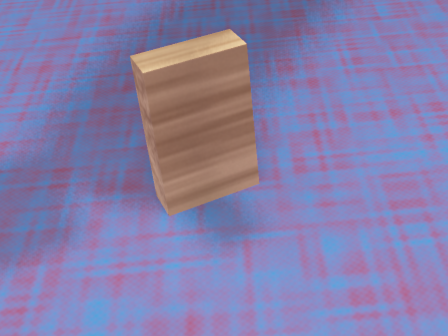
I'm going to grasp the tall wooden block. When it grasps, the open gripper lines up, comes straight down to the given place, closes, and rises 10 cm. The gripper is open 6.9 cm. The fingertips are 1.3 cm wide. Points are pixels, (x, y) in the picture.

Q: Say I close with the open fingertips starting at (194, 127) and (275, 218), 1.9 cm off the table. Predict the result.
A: It's held firmly, and lifts cleanly.
